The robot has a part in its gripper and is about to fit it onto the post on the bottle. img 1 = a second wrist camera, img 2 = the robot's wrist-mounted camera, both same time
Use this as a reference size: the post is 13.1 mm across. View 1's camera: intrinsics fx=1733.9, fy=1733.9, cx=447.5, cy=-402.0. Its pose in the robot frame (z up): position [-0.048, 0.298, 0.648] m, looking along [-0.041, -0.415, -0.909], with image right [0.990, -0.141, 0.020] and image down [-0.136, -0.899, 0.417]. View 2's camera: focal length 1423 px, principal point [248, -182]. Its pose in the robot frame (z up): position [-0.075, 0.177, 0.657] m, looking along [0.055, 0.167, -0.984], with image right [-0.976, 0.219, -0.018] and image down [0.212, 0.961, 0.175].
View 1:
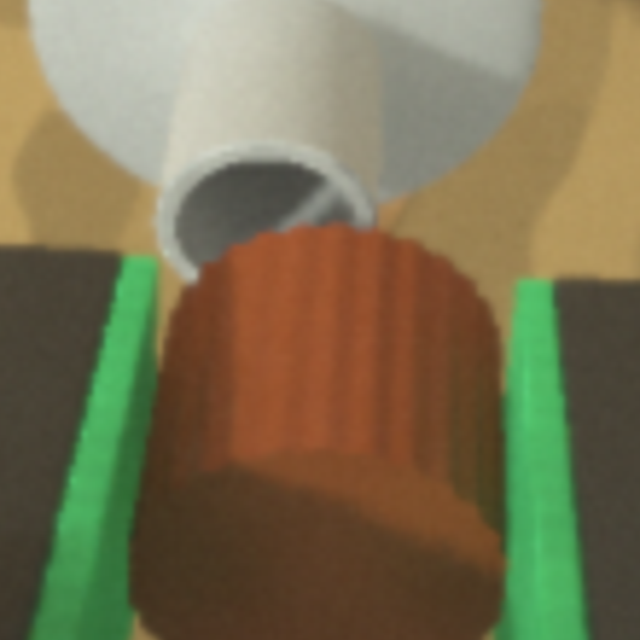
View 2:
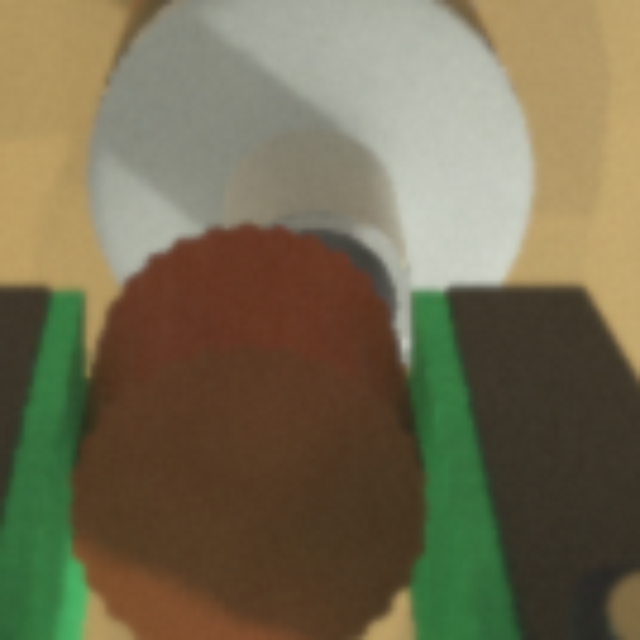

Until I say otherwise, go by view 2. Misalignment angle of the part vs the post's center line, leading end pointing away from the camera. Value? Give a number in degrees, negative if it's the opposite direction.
0

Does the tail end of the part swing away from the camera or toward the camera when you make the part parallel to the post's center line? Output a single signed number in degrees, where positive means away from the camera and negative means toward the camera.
0

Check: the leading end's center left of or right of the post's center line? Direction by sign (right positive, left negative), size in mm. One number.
-4.3

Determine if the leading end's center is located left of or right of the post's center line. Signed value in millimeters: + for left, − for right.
4.3
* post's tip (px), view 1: [266, 229]
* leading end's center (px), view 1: [333, 349]
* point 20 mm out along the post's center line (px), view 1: [235, 538]
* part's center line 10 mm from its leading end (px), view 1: [322, 514]
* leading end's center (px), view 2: [248, 366]
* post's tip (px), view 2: [315, 305]
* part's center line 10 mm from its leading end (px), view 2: [248, 469]
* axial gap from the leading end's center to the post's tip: 8.1 mm
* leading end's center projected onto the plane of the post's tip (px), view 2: [250, 298]
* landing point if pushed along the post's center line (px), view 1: [339, 238]

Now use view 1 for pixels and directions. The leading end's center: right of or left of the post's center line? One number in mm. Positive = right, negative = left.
4.3

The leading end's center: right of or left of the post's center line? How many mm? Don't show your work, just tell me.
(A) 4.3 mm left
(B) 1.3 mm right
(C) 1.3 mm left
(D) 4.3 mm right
D
